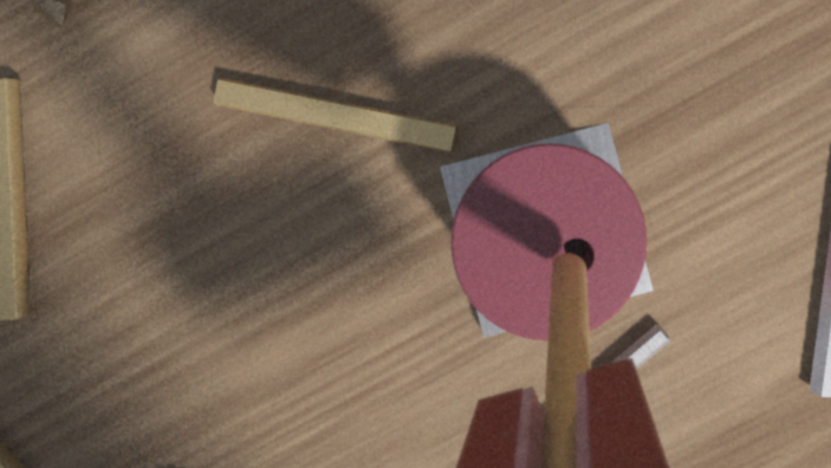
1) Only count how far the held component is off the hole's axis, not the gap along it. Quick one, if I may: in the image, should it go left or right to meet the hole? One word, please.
right
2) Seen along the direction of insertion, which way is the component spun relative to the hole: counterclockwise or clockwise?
It's spun counterclockwise.
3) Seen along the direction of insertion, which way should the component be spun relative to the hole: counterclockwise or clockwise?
It should be spun clockwise.
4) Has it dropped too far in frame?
Yes
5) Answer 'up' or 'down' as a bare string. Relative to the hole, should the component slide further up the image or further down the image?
up
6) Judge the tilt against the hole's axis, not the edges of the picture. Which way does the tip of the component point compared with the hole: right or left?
Right
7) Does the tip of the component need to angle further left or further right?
Further left
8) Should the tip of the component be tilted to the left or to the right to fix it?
The tip should be tilted to the left.
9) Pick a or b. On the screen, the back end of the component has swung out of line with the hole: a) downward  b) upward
a
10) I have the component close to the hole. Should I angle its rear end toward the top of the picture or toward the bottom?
Top
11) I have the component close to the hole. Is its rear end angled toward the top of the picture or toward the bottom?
Bottom
